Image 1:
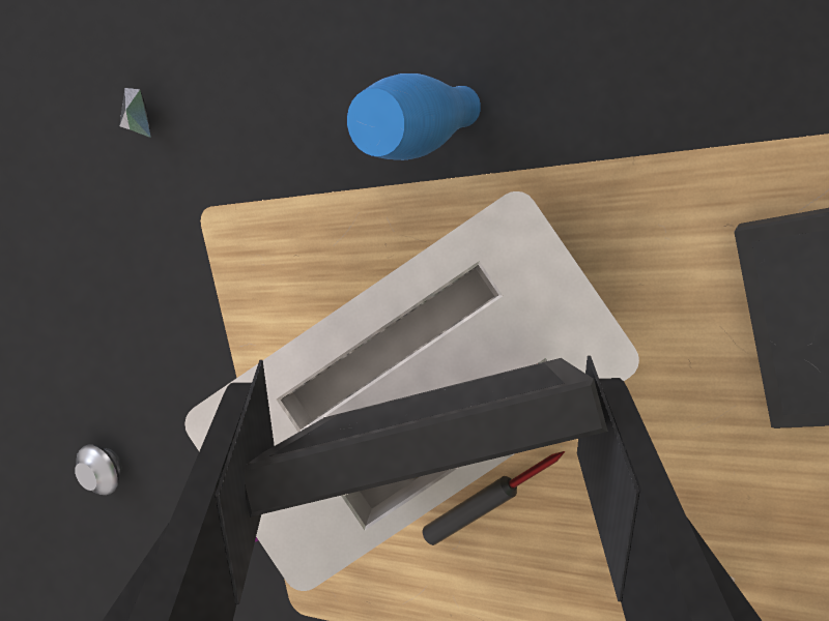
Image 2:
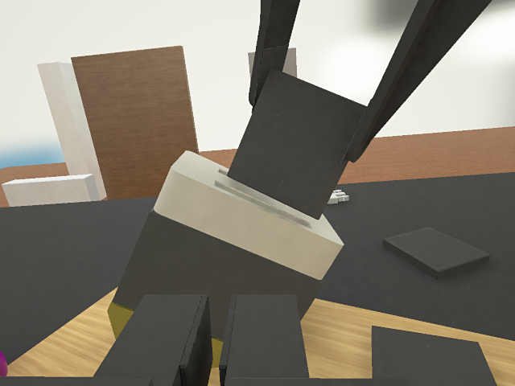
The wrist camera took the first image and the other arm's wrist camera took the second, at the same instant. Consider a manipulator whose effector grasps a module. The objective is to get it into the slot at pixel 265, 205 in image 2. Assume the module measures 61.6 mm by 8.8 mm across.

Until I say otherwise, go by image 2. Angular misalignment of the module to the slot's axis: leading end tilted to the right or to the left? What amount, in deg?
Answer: Right, 4°

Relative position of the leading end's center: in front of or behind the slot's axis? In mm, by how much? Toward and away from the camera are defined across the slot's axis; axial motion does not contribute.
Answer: Behind, 10.9 mm

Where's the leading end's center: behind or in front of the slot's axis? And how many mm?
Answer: Behind, 10.9 mm

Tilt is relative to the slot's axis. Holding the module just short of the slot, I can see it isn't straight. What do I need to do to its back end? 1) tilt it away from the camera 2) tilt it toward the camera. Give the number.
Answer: 2

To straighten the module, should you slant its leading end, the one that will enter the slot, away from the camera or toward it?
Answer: away

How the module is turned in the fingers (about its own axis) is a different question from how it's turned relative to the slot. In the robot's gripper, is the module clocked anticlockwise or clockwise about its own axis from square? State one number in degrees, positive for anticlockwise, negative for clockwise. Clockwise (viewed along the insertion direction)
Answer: 14

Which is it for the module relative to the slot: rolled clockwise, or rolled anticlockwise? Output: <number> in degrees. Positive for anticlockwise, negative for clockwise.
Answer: -20

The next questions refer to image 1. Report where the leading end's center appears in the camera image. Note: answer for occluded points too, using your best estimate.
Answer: (445, 404)

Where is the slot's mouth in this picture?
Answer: (454, 444)

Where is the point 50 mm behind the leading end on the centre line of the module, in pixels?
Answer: (427, 433)

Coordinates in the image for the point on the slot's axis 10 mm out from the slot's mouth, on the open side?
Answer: (455, 451)

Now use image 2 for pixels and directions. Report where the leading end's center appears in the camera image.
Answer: (272, 197)

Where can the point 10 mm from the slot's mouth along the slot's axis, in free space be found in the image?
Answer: (273, 190)

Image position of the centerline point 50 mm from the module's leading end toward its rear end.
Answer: (307, 119)

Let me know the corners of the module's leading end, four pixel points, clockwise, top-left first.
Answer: (227, 176), (231, 175), (317, 217), (317, 219)

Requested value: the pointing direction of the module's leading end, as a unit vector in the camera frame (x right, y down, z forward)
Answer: [-0.39, 0.89, 0.22]

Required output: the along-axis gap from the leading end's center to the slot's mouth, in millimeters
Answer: 3.7 mm

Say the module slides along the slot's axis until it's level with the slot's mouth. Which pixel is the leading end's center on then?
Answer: (269, 202)

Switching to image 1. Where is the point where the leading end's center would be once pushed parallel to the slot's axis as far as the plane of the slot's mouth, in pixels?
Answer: (445, 402)

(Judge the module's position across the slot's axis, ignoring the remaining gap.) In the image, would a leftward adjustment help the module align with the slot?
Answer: No

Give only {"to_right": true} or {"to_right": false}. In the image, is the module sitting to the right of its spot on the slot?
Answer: {"to_right": false}
